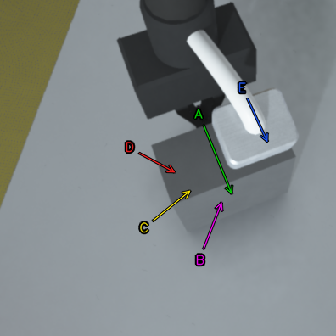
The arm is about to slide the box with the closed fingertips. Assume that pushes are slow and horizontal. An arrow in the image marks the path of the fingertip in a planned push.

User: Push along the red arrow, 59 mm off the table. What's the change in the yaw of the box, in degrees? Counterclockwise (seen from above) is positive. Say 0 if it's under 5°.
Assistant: 20
